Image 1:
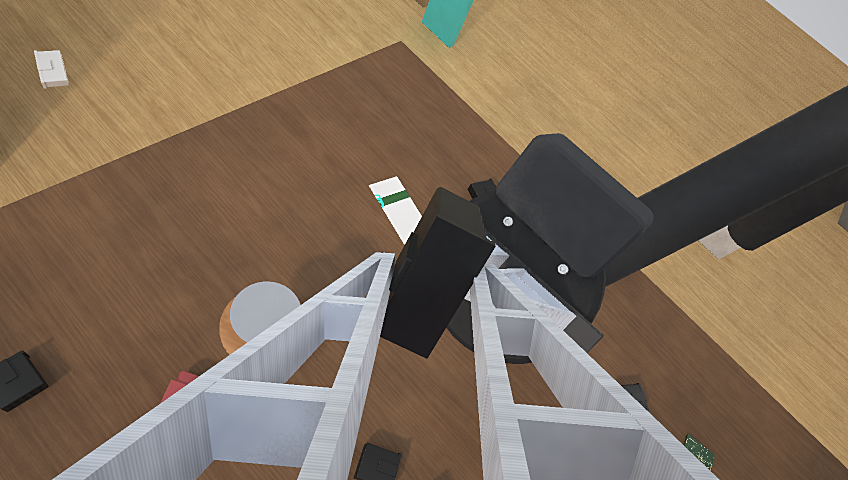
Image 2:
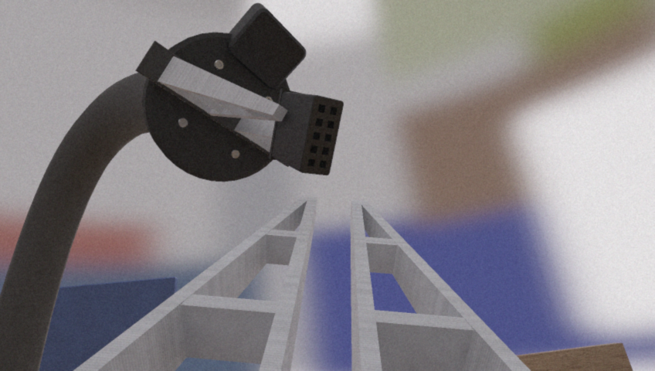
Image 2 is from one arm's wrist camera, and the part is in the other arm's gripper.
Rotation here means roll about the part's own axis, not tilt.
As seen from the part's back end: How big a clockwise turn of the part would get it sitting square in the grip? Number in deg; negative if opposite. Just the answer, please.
-23.5
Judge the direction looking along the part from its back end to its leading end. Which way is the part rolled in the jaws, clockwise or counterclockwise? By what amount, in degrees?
Clockwise, 23.5 degrees
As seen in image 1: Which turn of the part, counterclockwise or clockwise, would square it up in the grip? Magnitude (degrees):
Counterclockwise, 23.5 degrees
